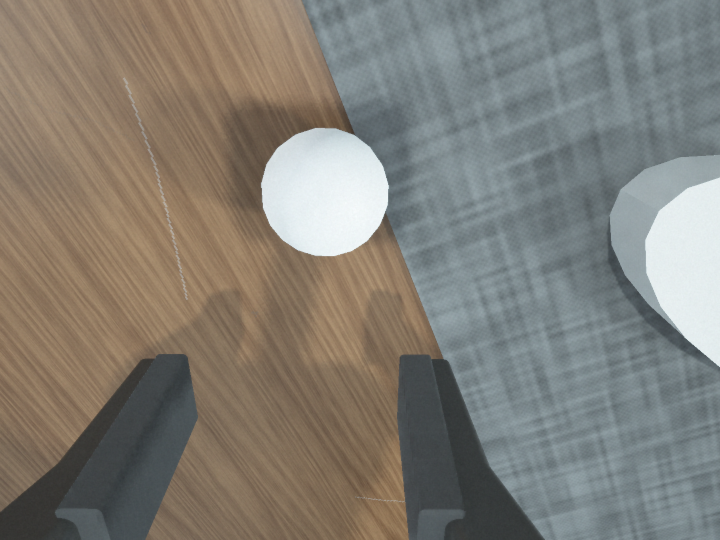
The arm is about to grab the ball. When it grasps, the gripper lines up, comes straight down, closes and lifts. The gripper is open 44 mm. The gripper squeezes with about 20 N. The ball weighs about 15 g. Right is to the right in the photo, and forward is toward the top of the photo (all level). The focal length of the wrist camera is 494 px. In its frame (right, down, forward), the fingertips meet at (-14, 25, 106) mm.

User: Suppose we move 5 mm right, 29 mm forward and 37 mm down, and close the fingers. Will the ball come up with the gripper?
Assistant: No.

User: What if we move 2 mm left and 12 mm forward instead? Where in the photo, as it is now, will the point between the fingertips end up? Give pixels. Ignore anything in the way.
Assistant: (282, 339)

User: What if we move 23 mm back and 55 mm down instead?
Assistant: (319, 338)

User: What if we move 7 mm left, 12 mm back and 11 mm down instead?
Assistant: (275, 397)

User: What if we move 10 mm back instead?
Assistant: (298, 422)

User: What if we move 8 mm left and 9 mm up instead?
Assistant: (250, 416)

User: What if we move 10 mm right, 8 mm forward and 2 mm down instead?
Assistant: (341, 351)
